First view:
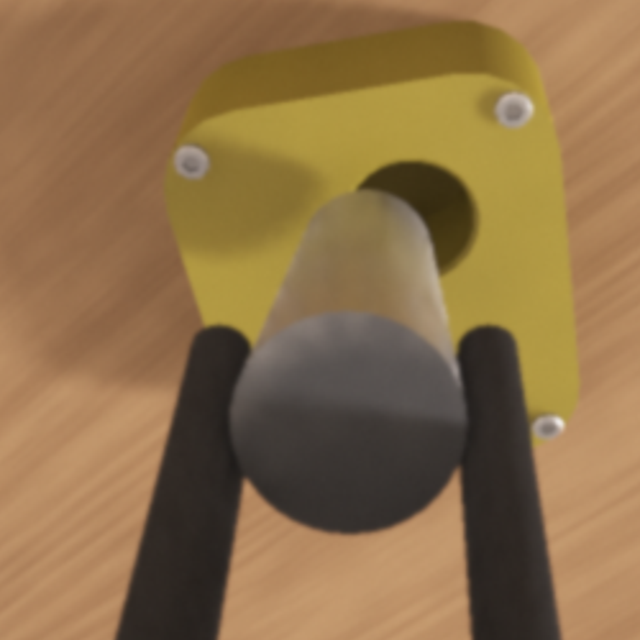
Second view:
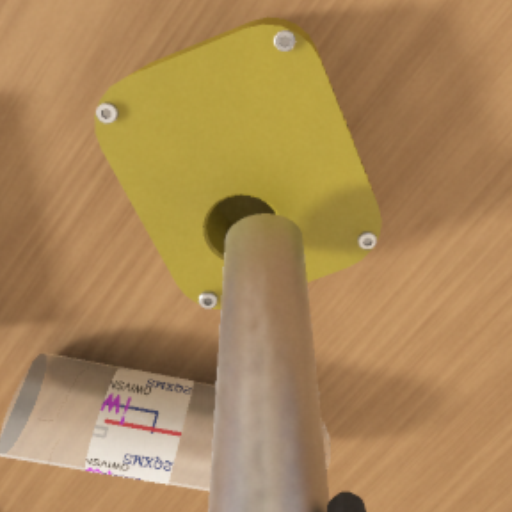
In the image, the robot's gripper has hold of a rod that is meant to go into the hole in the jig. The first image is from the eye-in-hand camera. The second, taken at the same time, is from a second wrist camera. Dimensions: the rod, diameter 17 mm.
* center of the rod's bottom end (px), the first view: (366, 256)
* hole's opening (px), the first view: (410, 223)
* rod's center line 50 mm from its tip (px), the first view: (355, 361)
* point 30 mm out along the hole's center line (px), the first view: (412, 348)
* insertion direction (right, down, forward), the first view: [0.00, -0.62, 0.78]
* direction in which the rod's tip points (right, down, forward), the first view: [-0.01, -0.33, 0.94]
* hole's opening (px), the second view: (243, 230)
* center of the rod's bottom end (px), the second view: (264, 241)
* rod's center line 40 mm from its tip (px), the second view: (268, 437)
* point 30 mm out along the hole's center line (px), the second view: (226, 311)
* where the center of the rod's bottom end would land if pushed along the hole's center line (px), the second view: (266, 223)
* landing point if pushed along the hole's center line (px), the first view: (367, 225)

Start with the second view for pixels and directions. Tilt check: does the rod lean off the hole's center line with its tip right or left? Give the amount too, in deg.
left, 7°

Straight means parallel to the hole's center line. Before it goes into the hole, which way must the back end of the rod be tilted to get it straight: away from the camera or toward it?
The back end must be tilted 18° toward the camera.

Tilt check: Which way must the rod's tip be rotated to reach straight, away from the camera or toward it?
The tip must be rotated 18° away from the camera.

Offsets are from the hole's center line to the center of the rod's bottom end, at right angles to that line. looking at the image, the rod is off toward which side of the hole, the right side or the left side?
the right side

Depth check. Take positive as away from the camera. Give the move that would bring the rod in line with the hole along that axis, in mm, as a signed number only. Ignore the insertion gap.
+2.5
